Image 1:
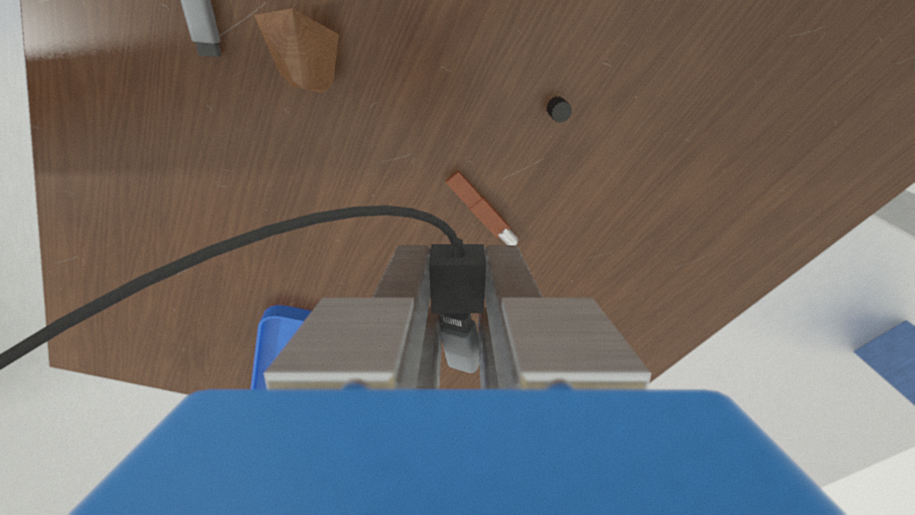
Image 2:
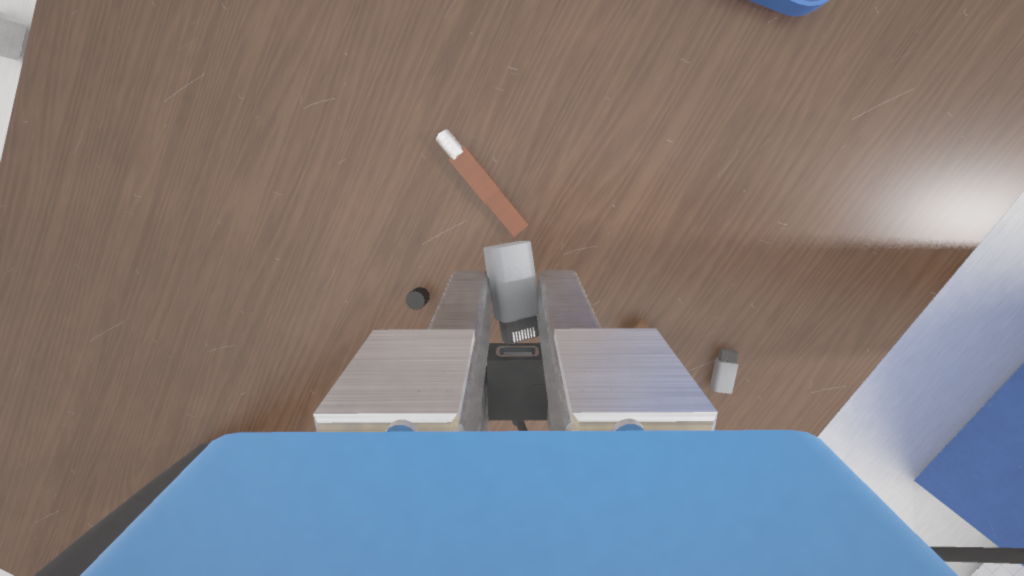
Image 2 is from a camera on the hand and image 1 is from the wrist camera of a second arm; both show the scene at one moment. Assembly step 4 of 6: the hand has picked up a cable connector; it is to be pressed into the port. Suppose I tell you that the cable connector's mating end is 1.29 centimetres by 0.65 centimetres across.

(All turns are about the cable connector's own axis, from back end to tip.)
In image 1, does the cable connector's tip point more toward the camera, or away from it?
Toward
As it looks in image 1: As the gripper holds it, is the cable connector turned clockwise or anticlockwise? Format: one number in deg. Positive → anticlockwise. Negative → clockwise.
-25
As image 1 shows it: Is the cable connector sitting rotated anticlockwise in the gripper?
No
